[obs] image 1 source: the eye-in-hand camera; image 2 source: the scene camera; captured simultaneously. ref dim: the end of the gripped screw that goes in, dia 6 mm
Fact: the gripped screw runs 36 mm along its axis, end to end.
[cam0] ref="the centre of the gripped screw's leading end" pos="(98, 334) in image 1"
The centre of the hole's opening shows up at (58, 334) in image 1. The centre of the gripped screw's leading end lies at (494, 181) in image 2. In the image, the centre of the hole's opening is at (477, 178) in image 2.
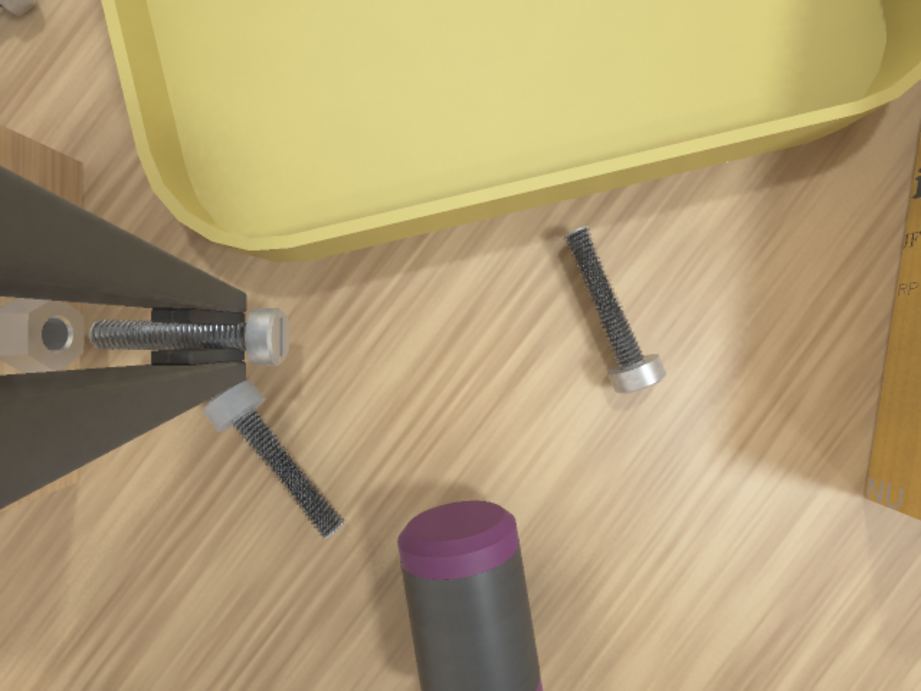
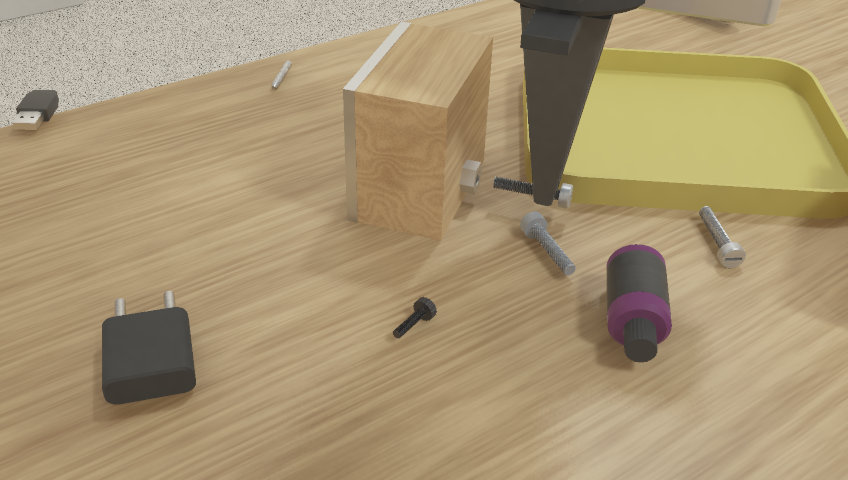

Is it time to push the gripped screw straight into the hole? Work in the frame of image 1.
Yes. It's lined up and straight, so slide it straight in.
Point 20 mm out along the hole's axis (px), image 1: (158, 335)
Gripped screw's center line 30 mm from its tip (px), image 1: (249, 336)
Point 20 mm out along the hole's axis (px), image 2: (519, 186)
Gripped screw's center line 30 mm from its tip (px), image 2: (557, 194)
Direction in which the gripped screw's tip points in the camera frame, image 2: [-0.95, -0.21, 0.23]
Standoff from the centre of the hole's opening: 8.0 mm
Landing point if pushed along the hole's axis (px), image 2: (477, 178)
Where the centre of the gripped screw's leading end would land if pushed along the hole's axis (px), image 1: (58, 334)
